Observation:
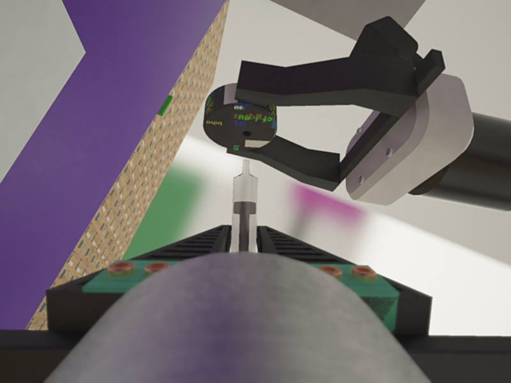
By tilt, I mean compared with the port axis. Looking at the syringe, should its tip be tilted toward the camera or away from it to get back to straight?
away

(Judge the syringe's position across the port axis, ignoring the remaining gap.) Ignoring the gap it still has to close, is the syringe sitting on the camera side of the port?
Yes

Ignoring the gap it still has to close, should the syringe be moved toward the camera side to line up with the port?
No

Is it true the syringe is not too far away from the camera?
Yes
